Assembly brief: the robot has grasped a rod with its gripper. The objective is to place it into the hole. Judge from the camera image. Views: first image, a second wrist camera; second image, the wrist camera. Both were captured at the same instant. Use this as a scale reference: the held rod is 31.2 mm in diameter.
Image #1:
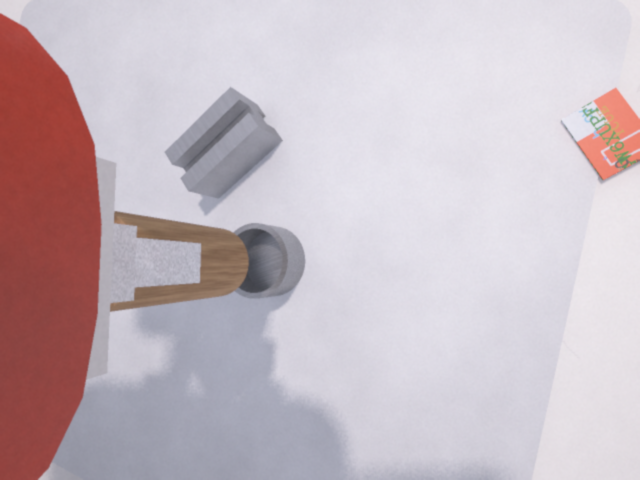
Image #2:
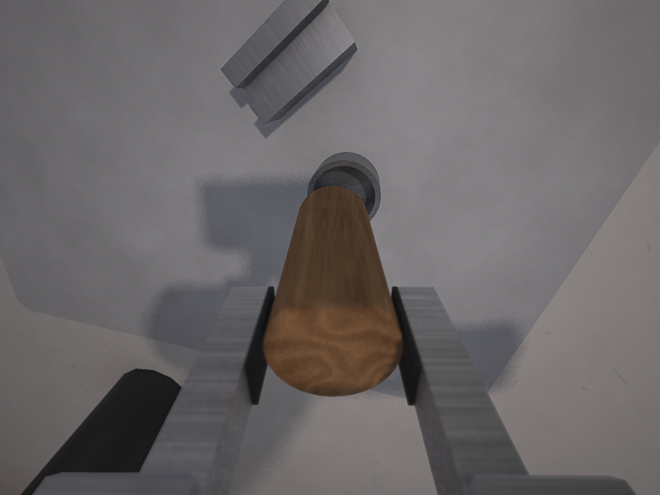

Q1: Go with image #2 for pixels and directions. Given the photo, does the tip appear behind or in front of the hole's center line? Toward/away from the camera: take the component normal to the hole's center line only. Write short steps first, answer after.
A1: Image #2: tip at (332, 220), hole at (343, 197)
Image #1: tip at (217, 262), hole at (253, 260)
Let g be the gap along the axis, d the offset away from image #2's camera, and s the offset to the right in image #2
s ≈ -2.1 mm
In image #2 it looks 10.8 mm out along the axis: 0.32 g + 0.95 d + 0.02 s = 10.8
In image #1 it looks 16.5 mm out along the axis: 0.5 g + 0.21 d - 0.84 s = 16.5
Solving: g = 28.7 mm, d = 1.7 mm
So: behind
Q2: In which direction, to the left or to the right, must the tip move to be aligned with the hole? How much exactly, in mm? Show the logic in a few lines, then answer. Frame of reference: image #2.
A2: Tip at (332, 220), hole at (343, 197)
Gap along the axis ≈ 28.6 mm
Pushed straight in, it lands at (338, 199)
Its miss has a component of 4.1 px to the left
Scale that way ≈ 1.9 px/mm
Offset = 4.1 / 1.9 = 2.2 mm
So: right, 2.2 mm
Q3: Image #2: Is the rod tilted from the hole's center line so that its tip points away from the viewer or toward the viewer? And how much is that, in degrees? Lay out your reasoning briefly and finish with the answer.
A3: Tip at (332, 220)
50 mm back along its center line: (332, 284)
If it were straight, that would be at (314, 283)
The difference has a component of 3.6 px toward the viewer
At about 2.73 px/mm, that's 3.6 / 2.73 = 1.3 mm
Its tail end leans asin(1.3 / 50) = 1° that way, so its tip points away from the viewer
So: away, 1°
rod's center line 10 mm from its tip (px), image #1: (205, 262)
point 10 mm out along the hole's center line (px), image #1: (243, 260)
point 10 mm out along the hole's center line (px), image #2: (341, 203)
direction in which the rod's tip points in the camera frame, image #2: [0.01, -0.46, 0.89]
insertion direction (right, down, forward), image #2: [0.12, -0.46, 0.88]
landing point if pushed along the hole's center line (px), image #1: (249, 262)
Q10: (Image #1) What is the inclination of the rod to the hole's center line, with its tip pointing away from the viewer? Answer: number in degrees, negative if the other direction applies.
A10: 6
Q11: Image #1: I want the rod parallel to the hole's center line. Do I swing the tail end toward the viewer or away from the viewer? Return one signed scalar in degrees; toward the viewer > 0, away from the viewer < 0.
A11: -6
